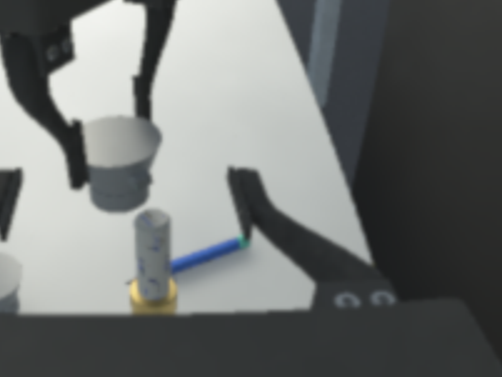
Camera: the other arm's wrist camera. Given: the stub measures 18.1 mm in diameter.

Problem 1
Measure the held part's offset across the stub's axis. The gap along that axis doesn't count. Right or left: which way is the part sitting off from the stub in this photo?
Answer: left
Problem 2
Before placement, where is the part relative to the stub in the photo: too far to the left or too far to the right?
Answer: It's too far to the left.
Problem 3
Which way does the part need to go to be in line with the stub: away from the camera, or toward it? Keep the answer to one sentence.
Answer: It needs to go toward the camera.
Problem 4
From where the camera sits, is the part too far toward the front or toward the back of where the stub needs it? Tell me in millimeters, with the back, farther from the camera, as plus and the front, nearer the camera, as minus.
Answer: +9 mm
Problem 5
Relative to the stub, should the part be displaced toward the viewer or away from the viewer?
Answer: Toward the viewer
